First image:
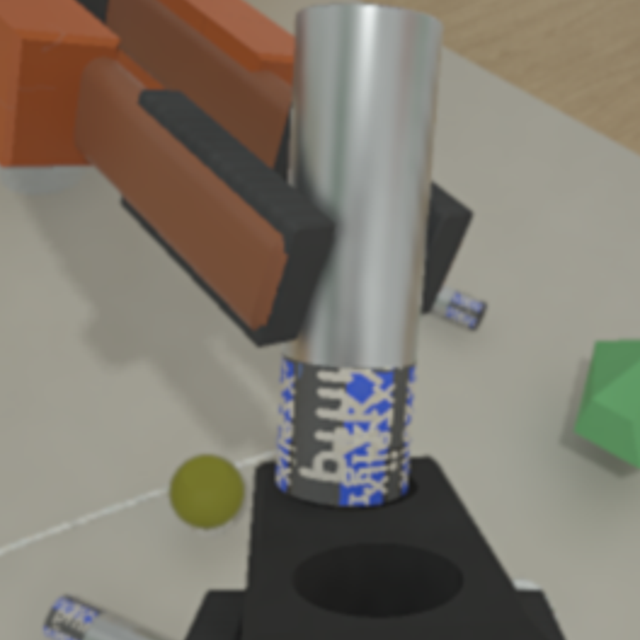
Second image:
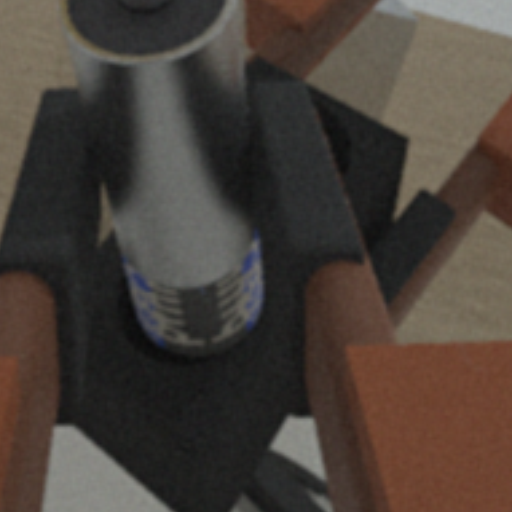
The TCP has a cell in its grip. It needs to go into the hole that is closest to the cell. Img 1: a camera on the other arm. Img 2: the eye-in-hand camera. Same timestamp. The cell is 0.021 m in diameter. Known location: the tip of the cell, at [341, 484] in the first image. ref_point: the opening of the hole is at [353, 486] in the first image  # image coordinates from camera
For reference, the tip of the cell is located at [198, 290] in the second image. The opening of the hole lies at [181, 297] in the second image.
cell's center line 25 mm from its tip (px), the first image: [350, 331]
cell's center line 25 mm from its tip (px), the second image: [183, 205]
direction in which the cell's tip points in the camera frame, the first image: [-0.07, 0.97, 0.24]
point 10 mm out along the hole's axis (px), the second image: [178, 268]
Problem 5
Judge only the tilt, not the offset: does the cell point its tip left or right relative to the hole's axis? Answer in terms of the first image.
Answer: left
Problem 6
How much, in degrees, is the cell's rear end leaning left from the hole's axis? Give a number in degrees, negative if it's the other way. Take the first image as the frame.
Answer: -4
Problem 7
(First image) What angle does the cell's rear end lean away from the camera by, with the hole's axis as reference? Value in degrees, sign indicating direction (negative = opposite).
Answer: 0
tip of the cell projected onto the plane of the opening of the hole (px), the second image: [198, 294]
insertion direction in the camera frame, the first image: [0.00, 0.97, 0.23]
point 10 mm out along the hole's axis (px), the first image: [352, 427]
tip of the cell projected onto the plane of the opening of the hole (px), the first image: [341, 490]
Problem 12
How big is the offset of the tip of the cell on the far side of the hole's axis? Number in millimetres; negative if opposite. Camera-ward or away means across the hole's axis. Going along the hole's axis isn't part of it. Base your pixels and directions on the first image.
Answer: -2.2
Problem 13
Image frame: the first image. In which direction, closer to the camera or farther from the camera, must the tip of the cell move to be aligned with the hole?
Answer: farther
